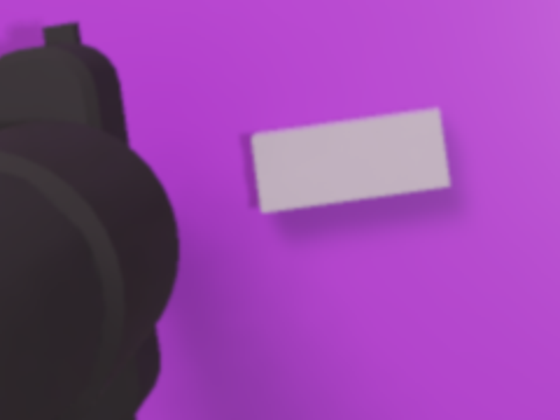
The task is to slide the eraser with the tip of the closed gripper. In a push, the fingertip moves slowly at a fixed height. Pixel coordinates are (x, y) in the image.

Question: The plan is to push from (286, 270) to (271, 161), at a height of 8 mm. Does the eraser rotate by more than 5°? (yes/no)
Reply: yes
